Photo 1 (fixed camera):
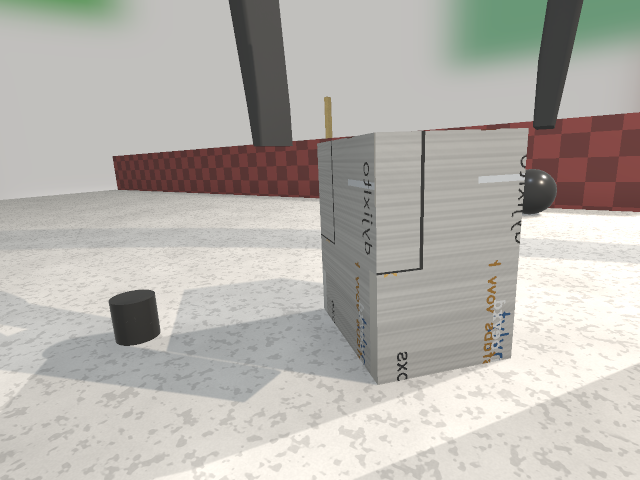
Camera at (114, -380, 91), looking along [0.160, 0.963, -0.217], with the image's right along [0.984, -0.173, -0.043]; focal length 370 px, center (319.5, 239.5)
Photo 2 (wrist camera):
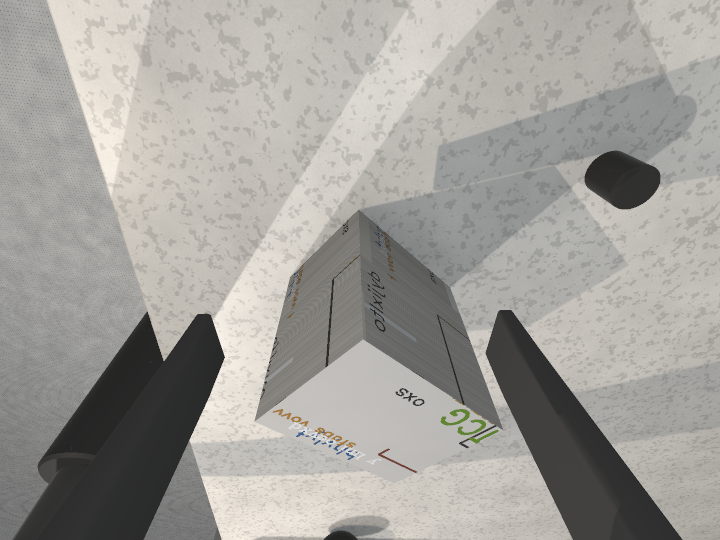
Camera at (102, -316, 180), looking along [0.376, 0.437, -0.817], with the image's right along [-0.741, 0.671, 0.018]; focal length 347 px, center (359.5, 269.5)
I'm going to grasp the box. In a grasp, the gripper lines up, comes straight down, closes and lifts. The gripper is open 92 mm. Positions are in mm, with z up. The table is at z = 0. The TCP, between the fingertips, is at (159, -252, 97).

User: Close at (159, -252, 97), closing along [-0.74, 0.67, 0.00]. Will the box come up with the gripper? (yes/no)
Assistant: no
